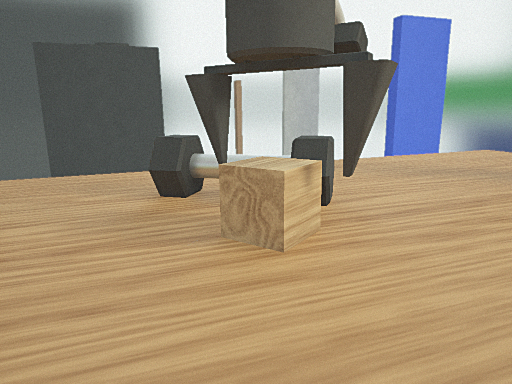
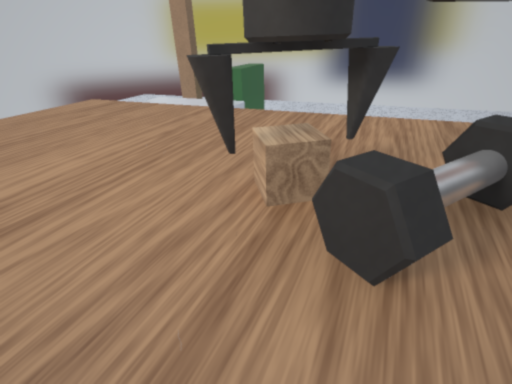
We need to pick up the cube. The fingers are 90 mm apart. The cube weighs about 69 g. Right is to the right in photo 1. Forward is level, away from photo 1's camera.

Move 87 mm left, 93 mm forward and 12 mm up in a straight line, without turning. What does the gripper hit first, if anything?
The cube
